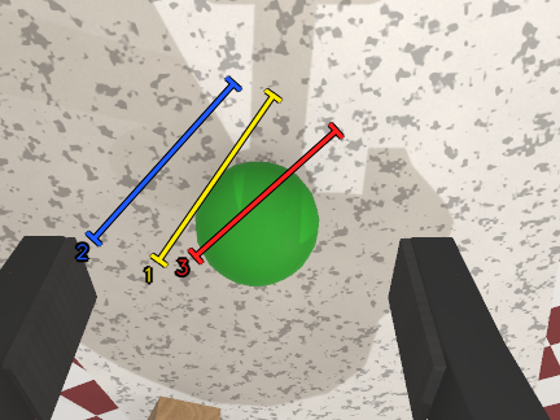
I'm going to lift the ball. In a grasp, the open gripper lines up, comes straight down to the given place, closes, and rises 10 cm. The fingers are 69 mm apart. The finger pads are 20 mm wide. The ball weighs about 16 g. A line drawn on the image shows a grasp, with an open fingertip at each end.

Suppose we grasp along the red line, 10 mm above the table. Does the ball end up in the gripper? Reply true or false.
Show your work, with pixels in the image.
Open fingertips: (195, 256) and (336, 130)
Way in: clear.
The fingers overlap it by 27 mm from their tips.
Width at the pads: 36 mm
Once gripped, the pads press on it head-on.
Weight: about 16 g
Center of mass: (257, 222), 1 mm horizontally from the middle of where it's gripped
The pads can hold that.
Answer: true
